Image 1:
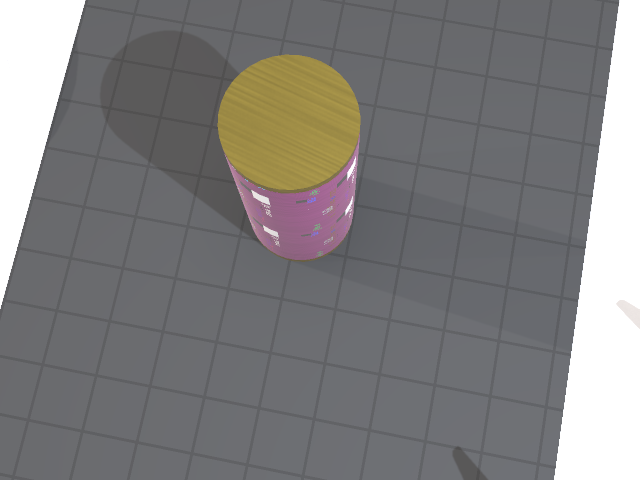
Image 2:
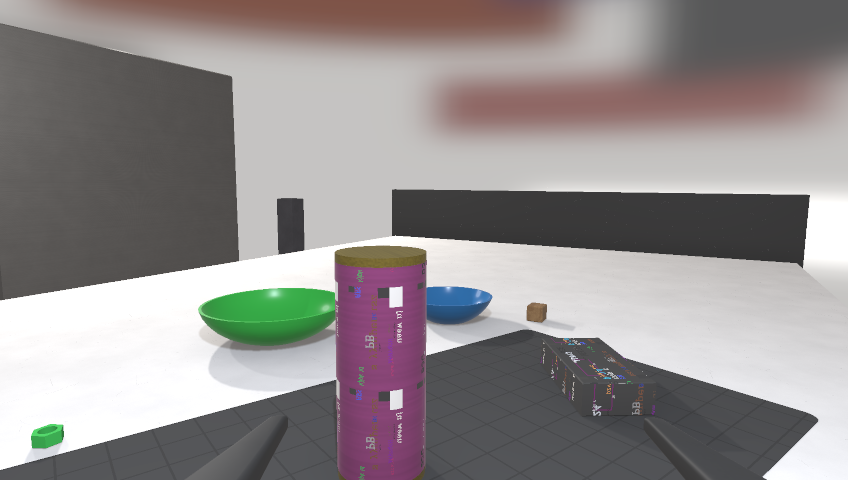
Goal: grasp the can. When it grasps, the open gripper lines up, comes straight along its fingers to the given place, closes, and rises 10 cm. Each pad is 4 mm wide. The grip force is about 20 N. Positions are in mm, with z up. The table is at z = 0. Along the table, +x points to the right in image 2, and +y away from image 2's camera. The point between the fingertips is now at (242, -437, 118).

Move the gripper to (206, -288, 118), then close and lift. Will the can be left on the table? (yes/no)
yes
